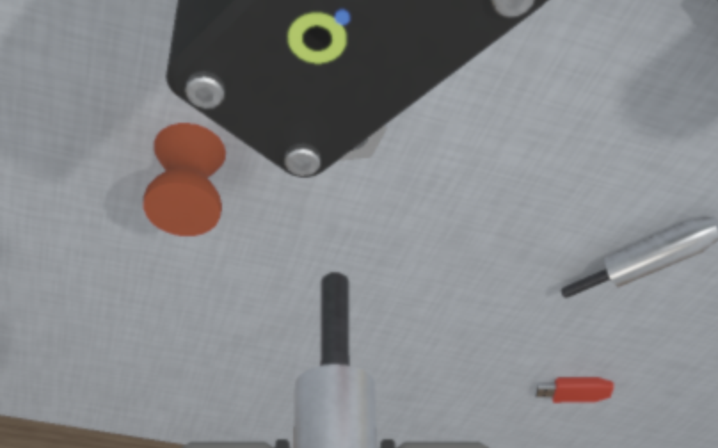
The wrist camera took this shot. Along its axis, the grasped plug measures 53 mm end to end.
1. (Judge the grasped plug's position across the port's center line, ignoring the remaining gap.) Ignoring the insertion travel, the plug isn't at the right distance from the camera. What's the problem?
It's too far from the camera.

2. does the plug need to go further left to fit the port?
yes

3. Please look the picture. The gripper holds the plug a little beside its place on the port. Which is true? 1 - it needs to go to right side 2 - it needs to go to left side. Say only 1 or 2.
2

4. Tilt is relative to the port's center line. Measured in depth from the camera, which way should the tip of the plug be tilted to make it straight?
Away from the camera
